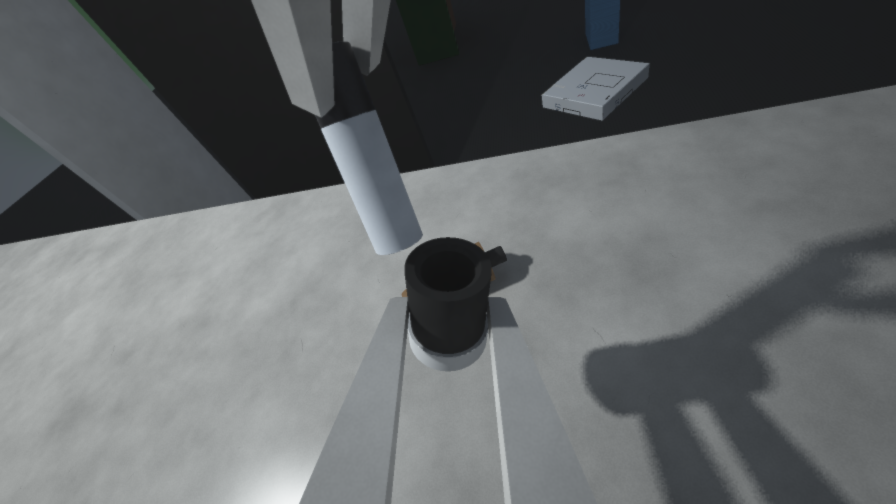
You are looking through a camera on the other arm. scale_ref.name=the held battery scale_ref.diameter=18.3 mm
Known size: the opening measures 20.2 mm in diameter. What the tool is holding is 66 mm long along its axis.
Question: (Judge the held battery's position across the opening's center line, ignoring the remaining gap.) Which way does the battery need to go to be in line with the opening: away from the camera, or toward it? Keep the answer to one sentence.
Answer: It needs to go toward the camera.
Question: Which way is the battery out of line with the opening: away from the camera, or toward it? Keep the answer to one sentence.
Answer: It is out of line away from the camera.
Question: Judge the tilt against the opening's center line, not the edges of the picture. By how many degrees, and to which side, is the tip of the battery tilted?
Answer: 16° to the right
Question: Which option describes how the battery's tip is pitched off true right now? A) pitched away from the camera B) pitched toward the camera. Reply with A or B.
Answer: B
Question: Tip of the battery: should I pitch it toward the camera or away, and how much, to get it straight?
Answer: Away, 23°
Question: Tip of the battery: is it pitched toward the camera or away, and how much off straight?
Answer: Toward, 23°
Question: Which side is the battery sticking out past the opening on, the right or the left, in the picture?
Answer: left
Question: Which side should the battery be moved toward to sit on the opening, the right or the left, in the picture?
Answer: right
